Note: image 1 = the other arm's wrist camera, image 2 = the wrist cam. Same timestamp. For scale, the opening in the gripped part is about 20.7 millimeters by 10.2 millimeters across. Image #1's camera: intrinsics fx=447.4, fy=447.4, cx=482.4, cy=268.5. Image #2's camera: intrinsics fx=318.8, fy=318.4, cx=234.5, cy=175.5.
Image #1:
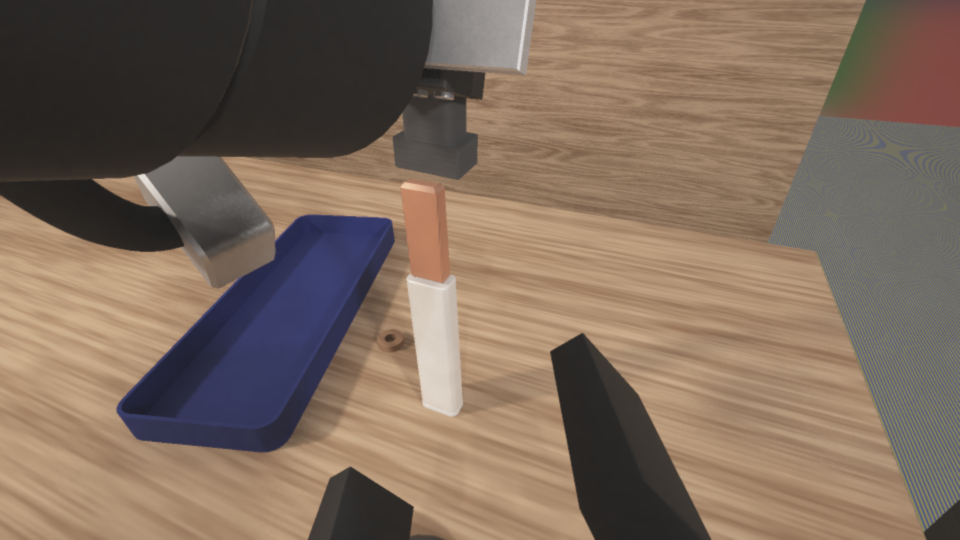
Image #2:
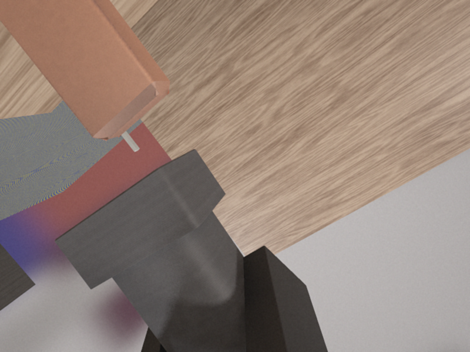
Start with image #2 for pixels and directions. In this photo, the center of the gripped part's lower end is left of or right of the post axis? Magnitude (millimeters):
11.2 mm left
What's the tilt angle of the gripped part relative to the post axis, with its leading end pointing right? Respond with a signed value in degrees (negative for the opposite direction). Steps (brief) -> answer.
Leading end at (128, 191)
30 mm back along its center line: (206, 301)
If it were straight, that would be at (211, 296)
The difference has a component of 7.0 px left
At about 4.61 px/mm, that's 7.0 / 4.61 = 1.5 mm
Its rear end leans asin(1.5 / 30) = 3° that way, so its leading end points right
=> 3
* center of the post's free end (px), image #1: (422, 182)
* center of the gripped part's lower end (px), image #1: (436, 164)
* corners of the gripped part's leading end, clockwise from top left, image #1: (393, 166), (417, 150), (478, 162), (458, 180)
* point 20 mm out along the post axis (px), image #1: (417, 139)
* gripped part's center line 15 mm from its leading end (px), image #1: (435, 130)
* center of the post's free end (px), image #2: (137, 117)
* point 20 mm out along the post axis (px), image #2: (194, 191)
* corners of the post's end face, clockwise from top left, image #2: (104, 141), (158, 93), (170, 92), (120, 137)
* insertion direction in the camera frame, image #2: [-0.59, -0.80, -0.10]
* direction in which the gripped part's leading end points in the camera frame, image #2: [-0.55, -0.83, -0.10]
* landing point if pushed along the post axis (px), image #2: (94, 148)
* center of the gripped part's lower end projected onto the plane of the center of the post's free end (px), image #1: (438, 190)
